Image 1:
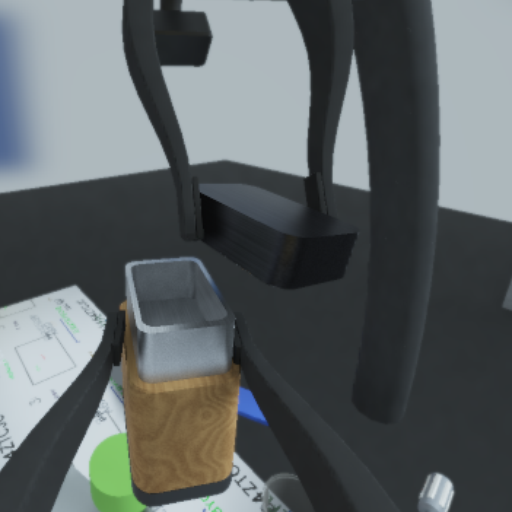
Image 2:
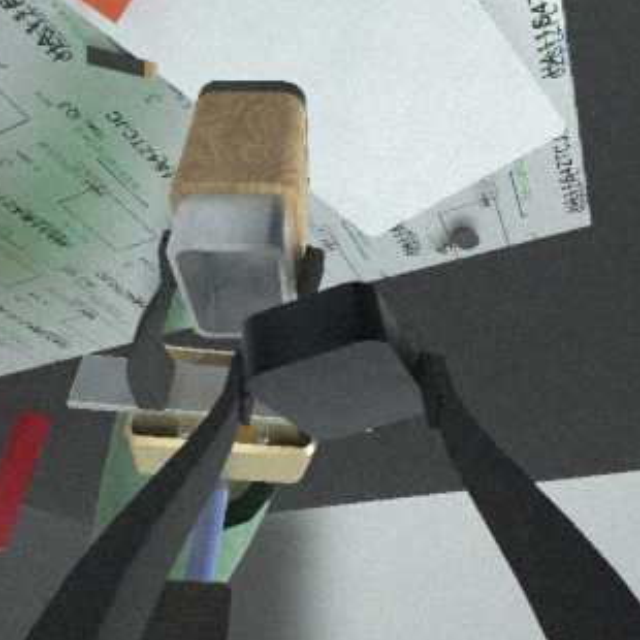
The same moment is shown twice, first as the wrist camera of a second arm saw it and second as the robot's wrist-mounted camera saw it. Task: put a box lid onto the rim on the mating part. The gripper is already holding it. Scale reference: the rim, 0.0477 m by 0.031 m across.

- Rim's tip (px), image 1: (173, 288)
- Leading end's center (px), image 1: (256, 248)
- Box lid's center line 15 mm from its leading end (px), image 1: (266, 207)
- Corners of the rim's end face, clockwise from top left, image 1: (124, 262), (197, 256), (239, 323), (138, 334)
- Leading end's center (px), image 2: (336, 342)
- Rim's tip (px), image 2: (234, 296)
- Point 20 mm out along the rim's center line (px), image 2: (225, 359)
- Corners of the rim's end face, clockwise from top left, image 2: (162, 242), (283, 243), (292, 338), (196, 337)
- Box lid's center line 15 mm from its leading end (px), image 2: (345, 394)
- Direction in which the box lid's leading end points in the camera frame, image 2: [-0.15, -0.75, 0.65]
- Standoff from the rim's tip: 14 mm
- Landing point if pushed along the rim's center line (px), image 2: (335, 299)
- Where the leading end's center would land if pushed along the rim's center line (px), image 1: (252, 282)
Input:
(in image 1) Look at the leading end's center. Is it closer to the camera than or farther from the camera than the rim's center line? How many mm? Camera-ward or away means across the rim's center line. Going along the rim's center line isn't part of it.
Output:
Farther, 8 mm
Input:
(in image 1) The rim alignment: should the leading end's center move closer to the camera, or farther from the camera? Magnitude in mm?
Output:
Closer, 8 mm
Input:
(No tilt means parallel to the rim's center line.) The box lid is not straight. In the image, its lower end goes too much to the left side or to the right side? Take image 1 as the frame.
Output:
left
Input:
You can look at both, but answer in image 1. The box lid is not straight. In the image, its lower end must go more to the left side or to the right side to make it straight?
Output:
right
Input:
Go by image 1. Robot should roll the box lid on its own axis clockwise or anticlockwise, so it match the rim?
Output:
clockwise
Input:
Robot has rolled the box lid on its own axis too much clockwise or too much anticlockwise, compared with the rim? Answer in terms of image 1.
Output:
anticlockwise
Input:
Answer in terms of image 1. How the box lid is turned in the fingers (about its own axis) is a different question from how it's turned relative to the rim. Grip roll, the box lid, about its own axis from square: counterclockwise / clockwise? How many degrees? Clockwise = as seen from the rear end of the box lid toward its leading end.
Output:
Counterclockwise, 22 degrees
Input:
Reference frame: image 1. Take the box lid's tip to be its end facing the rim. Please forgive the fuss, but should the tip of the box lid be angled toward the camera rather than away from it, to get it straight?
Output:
No
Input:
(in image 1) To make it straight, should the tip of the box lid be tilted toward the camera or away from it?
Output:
The tip should be tilted 2° away from the camera.
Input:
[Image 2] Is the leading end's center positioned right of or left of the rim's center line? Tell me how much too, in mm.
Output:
Right, 29 mm
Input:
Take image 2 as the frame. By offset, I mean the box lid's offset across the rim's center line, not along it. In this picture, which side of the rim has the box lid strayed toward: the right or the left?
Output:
It has strayed toward the right.
